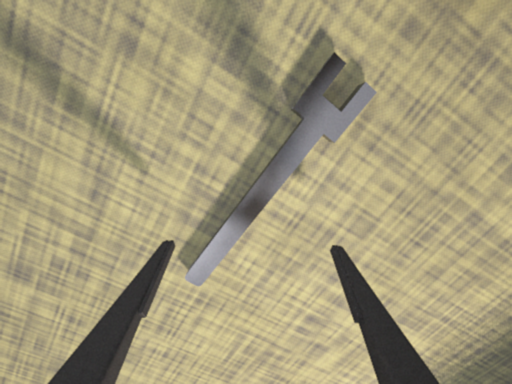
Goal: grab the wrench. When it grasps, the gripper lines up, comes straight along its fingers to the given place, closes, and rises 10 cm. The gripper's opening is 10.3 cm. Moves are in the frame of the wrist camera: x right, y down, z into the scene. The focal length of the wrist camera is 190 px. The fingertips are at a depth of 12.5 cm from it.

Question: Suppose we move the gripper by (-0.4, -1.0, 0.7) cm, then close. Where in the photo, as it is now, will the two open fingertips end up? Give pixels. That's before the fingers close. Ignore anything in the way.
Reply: (173, 225) and (321, 229)

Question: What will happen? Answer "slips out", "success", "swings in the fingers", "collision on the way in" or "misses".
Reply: misses
